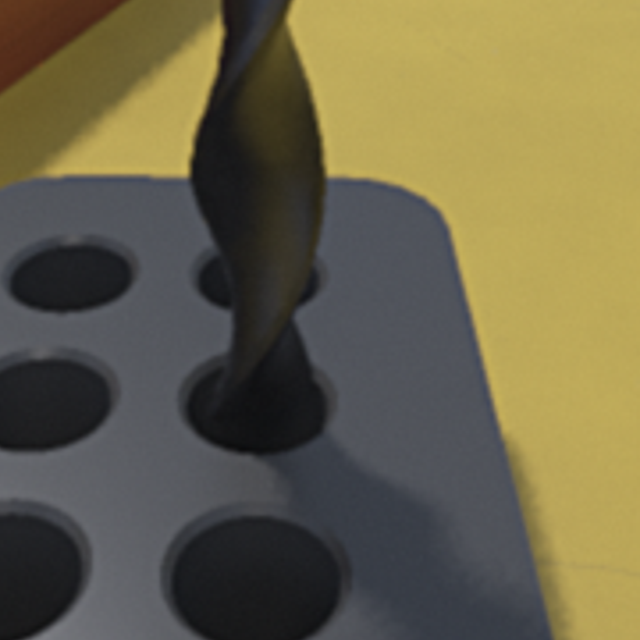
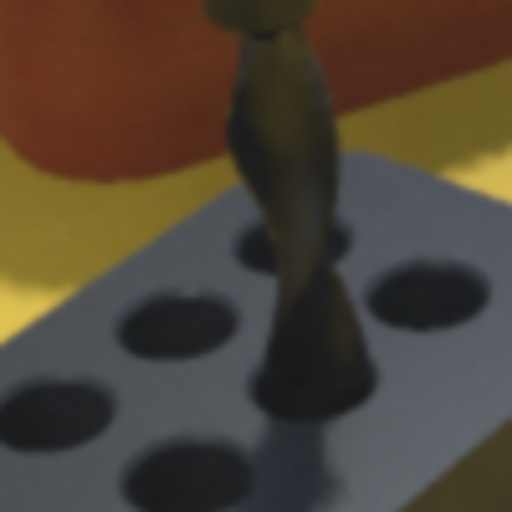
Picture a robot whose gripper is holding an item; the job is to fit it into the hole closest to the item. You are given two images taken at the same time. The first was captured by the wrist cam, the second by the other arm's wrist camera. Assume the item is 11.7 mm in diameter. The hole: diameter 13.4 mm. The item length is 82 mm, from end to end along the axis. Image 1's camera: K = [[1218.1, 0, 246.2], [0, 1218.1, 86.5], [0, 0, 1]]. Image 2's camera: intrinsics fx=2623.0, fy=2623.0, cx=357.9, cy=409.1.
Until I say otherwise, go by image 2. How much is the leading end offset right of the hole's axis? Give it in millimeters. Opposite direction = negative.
0.7

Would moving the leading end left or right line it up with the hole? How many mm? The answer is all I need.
0.7 mm left

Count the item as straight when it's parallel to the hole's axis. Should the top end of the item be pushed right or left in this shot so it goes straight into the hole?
Right.

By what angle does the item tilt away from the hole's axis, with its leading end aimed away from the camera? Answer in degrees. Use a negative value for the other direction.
0.6

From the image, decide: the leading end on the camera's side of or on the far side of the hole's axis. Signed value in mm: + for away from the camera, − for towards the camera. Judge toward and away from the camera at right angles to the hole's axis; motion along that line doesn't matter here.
0.2

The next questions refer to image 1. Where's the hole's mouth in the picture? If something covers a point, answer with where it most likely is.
(257, 398)

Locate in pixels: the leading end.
(262, 391)

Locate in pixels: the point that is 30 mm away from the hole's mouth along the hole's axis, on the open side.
(259, 110)

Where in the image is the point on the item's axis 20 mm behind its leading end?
(258, 212)

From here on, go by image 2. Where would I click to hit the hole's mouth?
(312, 381)

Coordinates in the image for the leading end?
(318, 377)

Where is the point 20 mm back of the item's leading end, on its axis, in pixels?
(295, 224)

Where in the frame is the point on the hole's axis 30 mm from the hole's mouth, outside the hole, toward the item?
(287, 144)

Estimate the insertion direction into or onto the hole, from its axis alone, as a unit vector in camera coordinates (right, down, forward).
[0.07, 0.80, 0.59]

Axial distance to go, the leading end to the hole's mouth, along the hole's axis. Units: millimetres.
0.4 mm

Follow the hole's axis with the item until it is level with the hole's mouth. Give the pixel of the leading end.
(318, 379)

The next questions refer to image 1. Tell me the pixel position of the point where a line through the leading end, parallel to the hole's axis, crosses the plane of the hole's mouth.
(262, 394)
